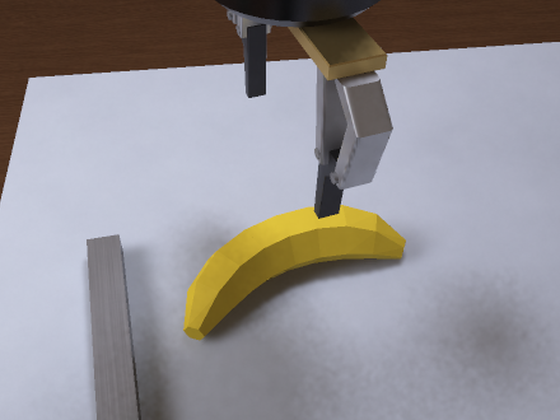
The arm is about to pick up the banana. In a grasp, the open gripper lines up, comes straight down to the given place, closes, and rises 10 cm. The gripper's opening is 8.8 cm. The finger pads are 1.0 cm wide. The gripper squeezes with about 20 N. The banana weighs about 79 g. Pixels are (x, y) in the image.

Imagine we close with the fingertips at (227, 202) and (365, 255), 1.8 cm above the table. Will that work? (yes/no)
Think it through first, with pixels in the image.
Way in: clear.
The fingers overlap it by 1.2 cm from their tips.
They meet a corner or a slope.
That's too steep for friction to hold.
Answer: no
